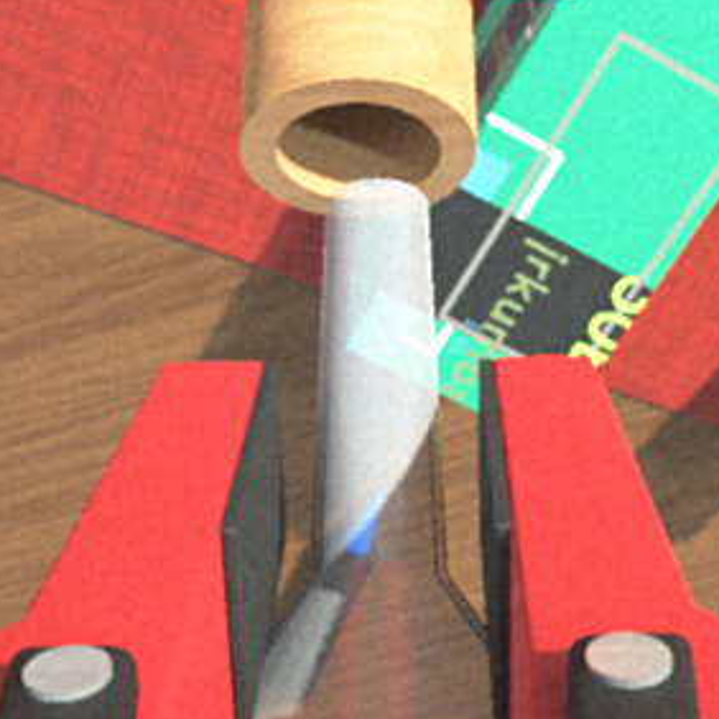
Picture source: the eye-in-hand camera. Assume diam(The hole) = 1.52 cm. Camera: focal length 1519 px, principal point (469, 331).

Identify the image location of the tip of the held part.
(376, 203)
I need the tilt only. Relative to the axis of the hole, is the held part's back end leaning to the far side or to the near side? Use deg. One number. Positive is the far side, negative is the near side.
5
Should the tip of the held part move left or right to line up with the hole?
Left
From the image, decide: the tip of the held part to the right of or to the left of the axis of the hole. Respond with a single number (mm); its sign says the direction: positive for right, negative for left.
2
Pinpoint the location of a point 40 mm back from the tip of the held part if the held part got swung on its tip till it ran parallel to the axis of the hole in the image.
(379, 631)
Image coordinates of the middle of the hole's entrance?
(358, 152)
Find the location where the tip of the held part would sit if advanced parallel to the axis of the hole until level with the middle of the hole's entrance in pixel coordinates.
(376, 153)
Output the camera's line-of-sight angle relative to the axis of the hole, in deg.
54 degrees
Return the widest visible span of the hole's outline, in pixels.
165 px
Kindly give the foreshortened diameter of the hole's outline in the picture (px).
96 px
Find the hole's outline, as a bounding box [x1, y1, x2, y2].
[276, 102, 440, 198]
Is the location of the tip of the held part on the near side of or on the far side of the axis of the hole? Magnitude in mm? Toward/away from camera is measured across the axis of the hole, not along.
0 mm
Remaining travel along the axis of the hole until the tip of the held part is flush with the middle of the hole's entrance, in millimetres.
6 mm
